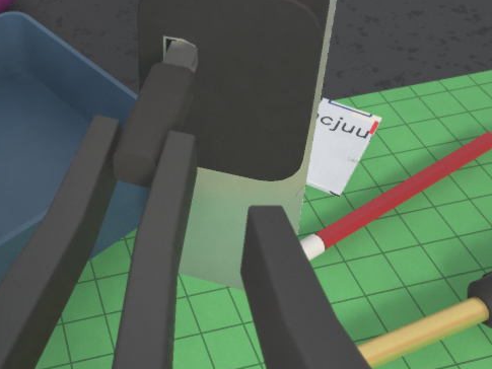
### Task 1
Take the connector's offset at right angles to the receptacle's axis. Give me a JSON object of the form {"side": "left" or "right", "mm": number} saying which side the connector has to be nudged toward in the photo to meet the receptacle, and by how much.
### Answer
{"side": "left", "mm": 1.6}
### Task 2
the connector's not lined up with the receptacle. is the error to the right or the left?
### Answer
to the right
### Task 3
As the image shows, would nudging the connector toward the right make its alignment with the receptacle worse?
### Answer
Yes
